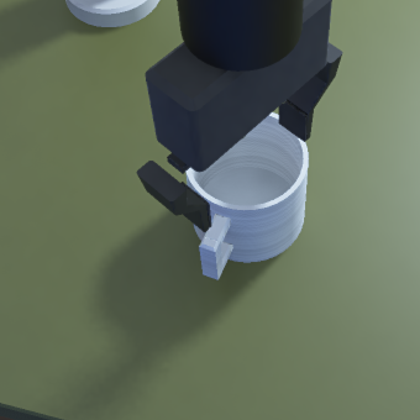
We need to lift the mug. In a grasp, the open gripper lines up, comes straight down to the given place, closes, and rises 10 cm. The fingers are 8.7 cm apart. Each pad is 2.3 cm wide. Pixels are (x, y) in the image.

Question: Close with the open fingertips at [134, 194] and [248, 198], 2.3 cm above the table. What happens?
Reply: It's held firmly, and lifts cleanly.
